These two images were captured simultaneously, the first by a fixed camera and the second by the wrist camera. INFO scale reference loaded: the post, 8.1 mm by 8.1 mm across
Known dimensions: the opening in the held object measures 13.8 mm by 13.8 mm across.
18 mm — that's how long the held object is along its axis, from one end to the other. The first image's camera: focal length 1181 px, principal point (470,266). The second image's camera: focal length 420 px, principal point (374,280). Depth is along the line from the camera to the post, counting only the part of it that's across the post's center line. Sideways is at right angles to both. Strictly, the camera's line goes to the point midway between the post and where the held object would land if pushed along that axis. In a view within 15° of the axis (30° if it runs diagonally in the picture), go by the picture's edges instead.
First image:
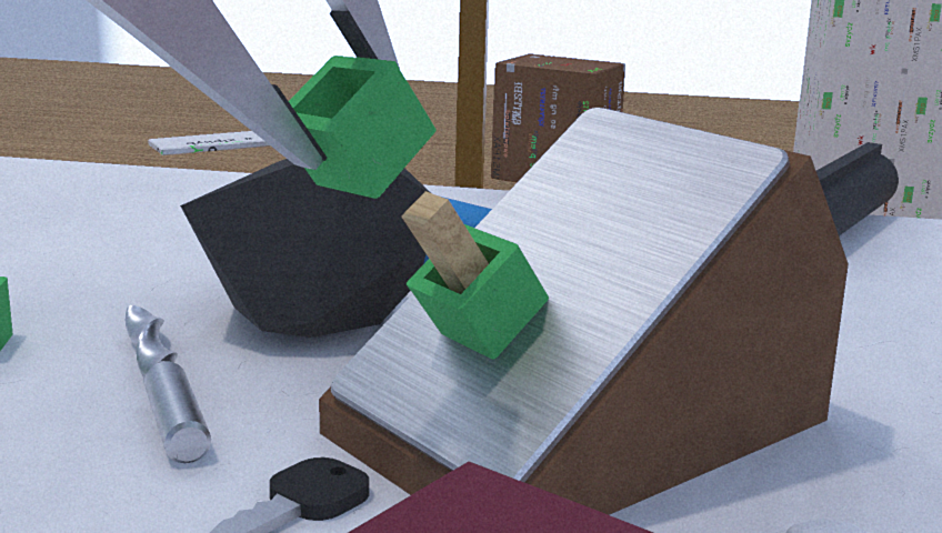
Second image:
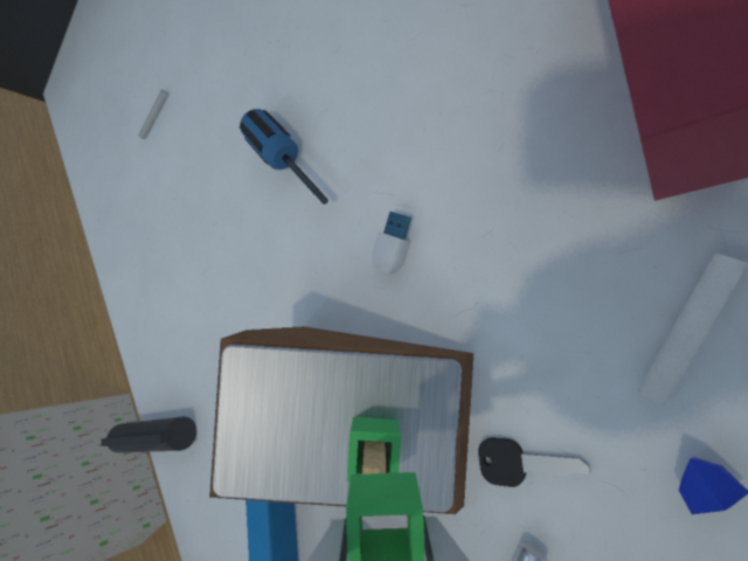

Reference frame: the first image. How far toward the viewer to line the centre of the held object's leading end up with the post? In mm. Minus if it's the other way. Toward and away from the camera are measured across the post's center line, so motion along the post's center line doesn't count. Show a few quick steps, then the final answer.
The first image: leading end at (376,158), post at (424,207)
The second image: leading end at (384,506), post at (373,480)
Let g be the gap along the axis, d the offset away from the first image's camera, and s the offset to the right in the first image
s ≈ -2.8 mm
In the first image it looks 14.1 mm out along the axis: 0.83 g + 0.56 d = 14.1
In the second image it looks 7.2 mm out along the axis: 0.42 g + 0.82 d - 0.39 s = 7.2
Solving: g = 18.3 mm, d = -1.9 mm
Answer: -1.9

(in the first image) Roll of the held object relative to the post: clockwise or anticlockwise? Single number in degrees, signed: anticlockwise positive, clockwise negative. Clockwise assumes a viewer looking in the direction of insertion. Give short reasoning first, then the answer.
Across its leading end, its midline runs from (345,192) to (405,124)
Matched to the post, that would run from (342,191) to (409,125)
So it's rolled about 6° anticlockwise
Answer: 6

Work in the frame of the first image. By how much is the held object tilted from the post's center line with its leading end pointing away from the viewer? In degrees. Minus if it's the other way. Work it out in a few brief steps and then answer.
If it were straight, the held object would be seen about 59° from end-on
It's seen about 59° from end-on
Its tail end leans 59 - 59 = 0°
Answer: 0
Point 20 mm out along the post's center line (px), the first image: (381,140)
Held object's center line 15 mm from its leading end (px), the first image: (340,103)
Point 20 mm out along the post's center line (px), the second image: (373,510)
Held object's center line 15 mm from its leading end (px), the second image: (385,534)
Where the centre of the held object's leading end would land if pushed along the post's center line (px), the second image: (383,478)
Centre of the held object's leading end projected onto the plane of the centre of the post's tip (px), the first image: (416,219)
